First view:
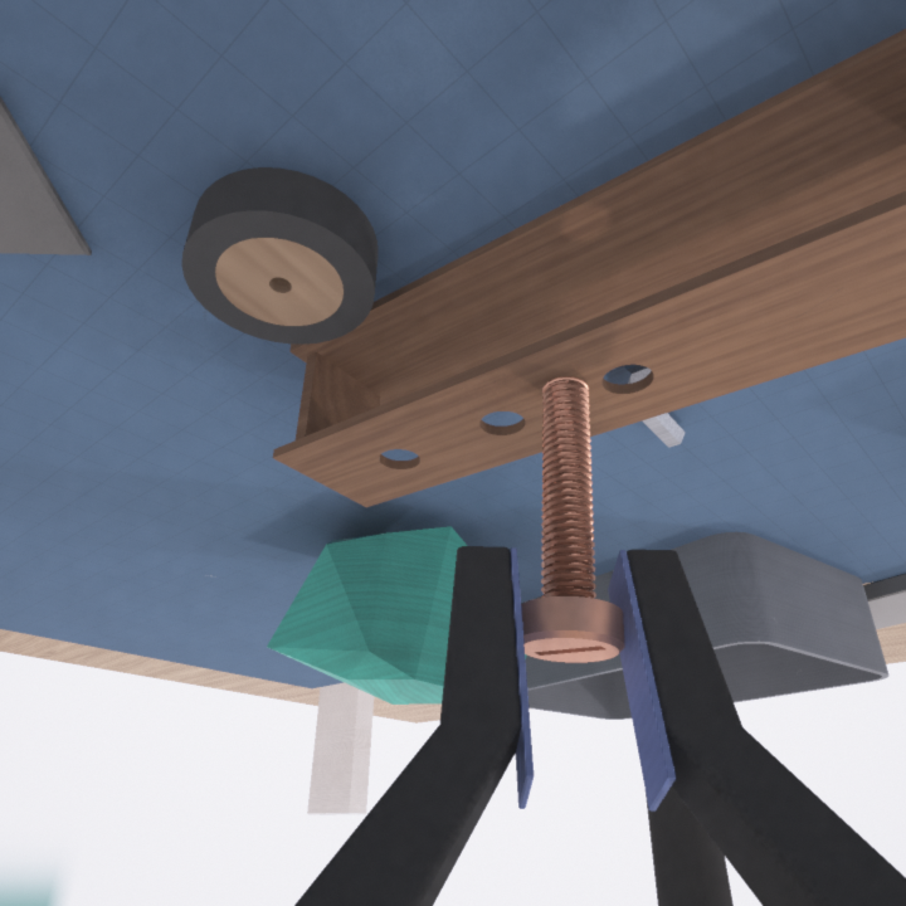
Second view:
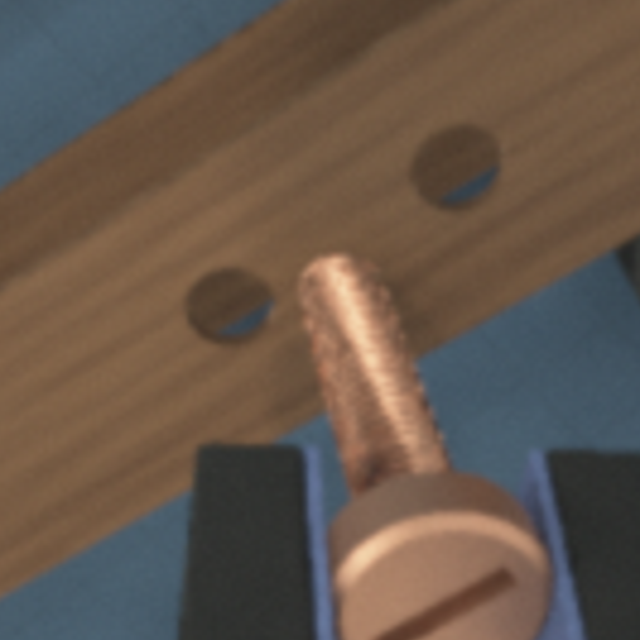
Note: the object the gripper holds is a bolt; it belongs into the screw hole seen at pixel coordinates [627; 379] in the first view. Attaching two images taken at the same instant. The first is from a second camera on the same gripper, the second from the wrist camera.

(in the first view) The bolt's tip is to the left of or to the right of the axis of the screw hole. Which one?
left
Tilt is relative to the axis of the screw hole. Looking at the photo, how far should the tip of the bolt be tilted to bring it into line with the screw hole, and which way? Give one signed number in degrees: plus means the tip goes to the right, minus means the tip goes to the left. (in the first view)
-3°
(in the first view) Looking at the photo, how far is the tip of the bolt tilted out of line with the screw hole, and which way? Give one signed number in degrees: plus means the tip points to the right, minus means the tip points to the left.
3°
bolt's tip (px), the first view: (565, 388)
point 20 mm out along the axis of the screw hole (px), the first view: (642, 485)
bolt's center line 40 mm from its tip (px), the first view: (568, 618)
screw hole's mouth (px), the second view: (230, 307)
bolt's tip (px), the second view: (339, 288)
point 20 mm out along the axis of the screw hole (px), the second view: (236, 426)
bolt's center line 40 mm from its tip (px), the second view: (428, 567)
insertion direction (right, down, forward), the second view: [0.00, -0.46, 0.89]
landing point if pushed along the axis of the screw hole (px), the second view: (339, 286)
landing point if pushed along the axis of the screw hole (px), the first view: (565, 387)
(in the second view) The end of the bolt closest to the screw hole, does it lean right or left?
It leans left.
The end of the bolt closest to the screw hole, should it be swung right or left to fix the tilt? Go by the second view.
It should be swung right.
